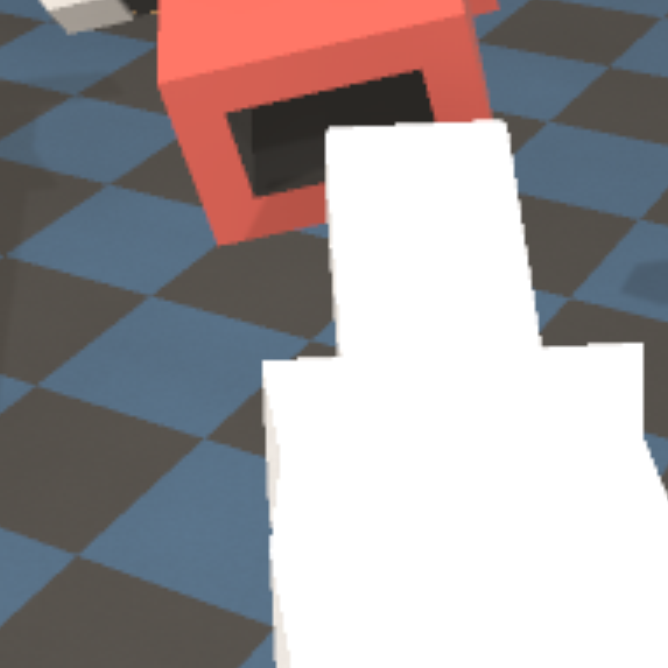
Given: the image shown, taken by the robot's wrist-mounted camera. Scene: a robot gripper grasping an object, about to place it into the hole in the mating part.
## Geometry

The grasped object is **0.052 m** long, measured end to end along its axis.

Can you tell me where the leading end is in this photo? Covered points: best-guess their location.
(413, 152)
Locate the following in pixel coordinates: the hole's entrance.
(335, 135)
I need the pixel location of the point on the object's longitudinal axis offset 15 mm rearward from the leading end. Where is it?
(445, 431)
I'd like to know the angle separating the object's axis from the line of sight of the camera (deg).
51.6
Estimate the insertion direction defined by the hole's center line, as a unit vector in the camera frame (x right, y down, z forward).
[-0.05, -0.62, 0.78]
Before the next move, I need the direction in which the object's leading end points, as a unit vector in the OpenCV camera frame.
[-0.05, -0.77, 0.64]
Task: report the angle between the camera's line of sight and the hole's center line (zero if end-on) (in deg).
39.0
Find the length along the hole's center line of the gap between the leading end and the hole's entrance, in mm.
1.8
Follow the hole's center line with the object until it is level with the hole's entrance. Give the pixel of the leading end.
(410, 128)
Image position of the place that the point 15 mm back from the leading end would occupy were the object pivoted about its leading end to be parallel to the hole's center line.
(447, 385)
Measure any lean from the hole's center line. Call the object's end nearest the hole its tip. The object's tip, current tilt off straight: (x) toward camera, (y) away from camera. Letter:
x
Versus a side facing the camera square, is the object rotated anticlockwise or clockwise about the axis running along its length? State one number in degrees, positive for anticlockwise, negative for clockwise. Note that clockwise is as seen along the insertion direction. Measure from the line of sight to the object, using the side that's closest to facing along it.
-6.1
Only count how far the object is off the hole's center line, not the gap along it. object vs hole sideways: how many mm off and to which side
3.6 mm, right
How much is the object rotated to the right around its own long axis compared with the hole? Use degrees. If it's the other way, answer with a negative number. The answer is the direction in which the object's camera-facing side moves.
12.9
